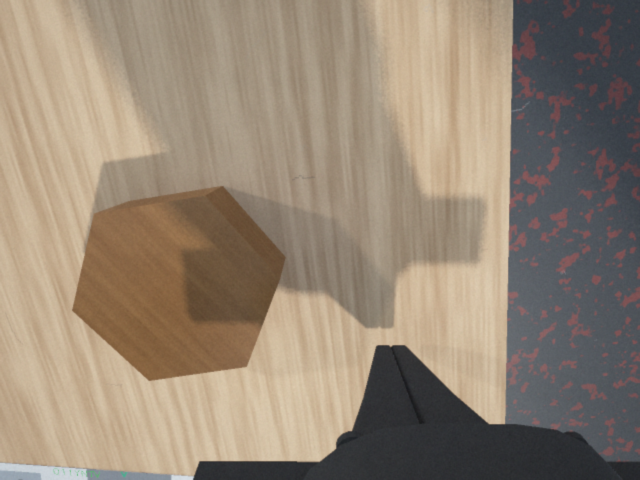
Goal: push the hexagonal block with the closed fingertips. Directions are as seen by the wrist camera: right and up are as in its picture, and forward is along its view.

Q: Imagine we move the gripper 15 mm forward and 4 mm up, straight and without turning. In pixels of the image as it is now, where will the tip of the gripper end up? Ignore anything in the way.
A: (381, 324)

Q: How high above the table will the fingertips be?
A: -8 mm

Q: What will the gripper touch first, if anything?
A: The table
